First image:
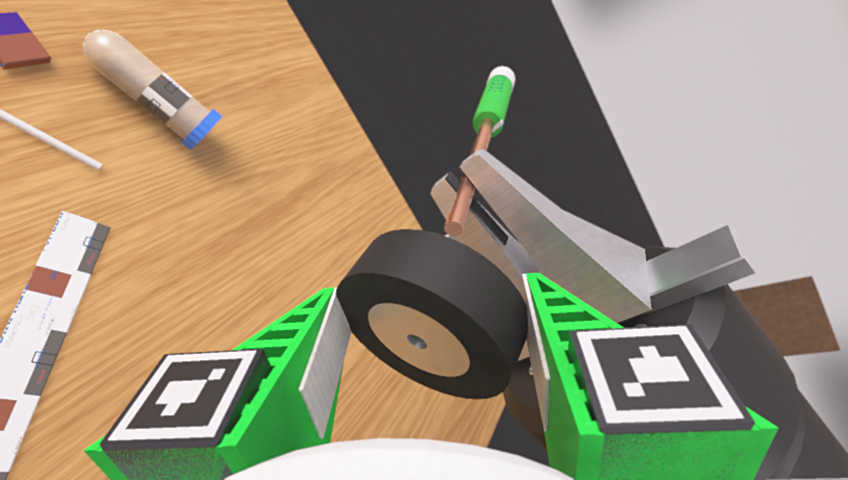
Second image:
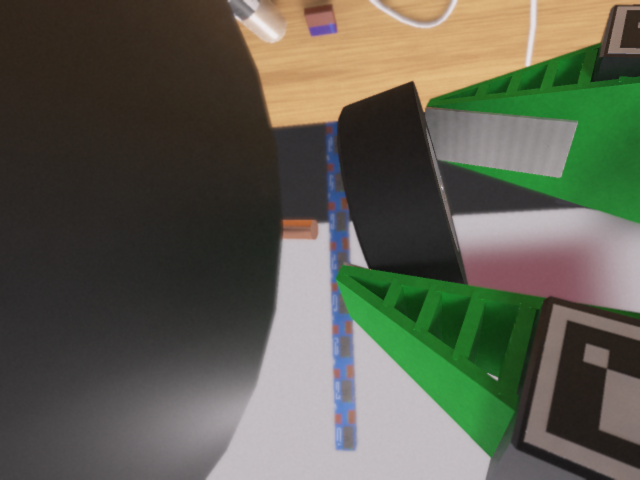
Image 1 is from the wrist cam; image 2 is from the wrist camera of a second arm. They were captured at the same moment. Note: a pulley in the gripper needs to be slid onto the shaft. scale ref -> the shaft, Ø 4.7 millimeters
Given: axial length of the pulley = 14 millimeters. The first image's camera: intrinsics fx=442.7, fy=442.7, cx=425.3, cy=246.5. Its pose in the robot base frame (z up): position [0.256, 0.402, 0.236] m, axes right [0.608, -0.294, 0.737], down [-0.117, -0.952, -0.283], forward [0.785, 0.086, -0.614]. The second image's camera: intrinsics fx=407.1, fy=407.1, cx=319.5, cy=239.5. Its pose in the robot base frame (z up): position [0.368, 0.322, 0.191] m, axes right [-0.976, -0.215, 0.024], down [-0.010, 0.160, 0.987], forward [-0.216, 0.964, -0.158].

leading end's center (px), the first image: (444, 294)
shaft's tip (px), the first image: (453, 228)
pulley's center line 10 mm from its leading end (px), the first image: (424, 328)
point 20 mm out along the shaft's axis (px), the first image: (436, 282)
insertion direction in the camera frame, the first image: [0.24, -0.62, 0.75]
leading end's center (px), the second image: (374, 208)
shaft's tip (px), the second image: (314, 229)
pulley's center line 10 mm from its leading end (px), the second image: (422, 195)
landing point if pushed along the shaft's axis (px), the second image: (303, 209)
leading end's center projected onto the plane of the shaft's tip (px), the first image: (456, 251)
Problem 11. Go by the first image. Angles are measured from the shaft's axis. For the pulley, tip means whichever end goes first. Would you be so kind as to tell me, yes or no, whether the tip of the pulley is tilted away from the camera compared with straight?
No
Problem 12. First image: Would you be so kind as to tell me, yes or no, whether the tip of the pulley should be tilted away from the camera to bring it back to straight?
Yes
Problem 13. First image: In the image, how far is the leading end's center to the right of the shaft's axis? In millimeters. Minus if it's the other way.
2.6
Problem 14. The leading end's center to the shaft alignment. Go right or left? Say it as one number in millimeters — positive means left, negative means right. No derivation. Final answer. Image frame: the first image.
2.6
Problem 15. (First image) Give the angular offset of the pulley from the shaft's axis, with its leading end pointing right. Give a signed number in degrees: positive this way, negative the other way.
11.4
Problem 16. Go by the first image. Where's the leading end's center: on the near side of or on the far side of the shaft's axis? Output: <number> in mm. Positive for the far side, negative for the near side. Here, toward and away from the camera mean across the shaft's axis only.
7.0
